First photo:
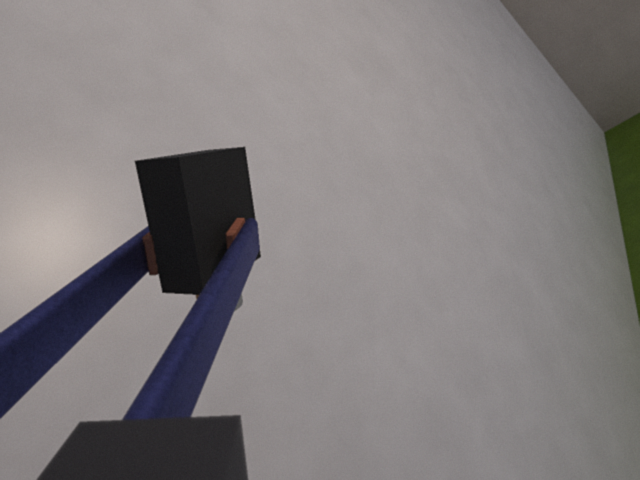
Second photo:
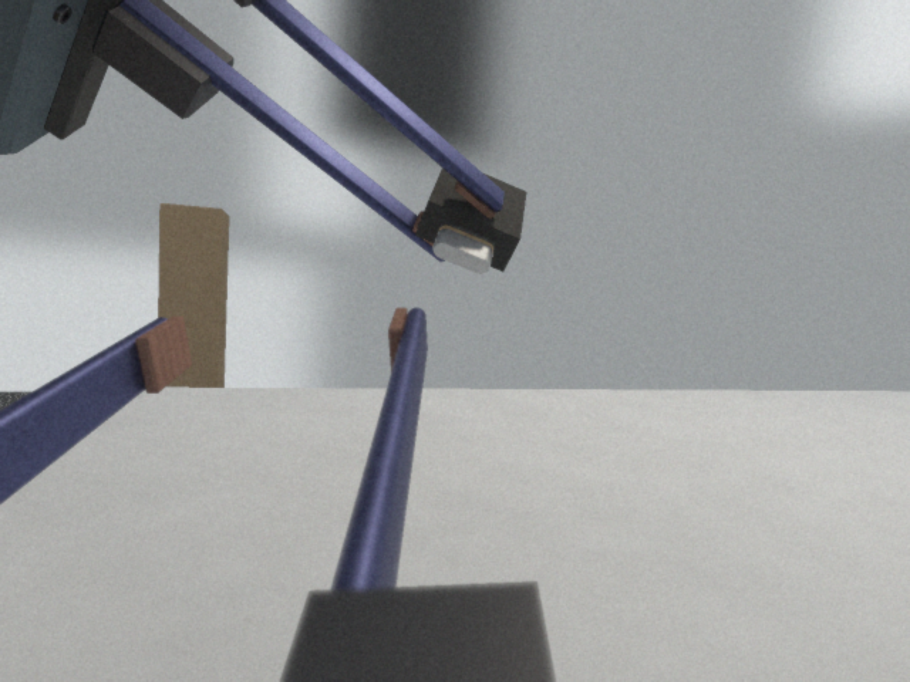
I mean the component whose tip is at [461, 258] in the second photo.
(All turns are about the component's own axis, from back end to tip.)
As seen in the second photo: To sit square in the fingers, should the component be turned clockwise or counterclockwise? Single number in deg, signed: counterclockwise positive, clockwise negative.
-20
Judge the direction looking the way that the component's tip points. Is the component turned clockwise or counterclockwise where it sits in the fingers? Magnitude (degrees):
20 degrees clockwise
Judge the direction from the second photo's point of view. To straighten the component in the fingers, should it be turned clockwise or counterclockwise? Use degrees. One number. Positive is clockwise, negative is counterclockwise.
20
